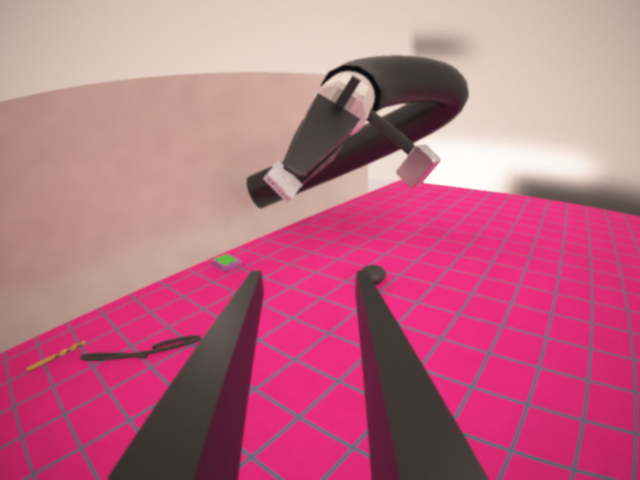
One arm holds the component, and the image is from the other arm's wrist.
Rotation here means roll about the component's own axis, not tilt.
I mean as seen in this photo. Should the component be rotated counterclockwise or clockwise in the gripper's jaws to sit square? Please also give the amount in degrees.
counterclockwise, 18°

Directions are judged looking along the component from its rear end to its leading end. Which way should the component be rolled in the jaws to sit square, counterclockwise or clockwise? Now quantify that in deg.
clockwise, 18°

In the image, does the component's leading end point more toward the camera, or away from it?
toward

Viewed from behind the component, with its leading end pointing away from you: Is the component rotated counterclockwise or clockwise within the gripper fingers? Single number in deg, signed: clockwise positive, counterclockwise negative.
-18

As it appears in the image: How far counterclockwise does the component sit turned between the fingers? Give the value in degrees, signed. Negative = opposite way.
-18
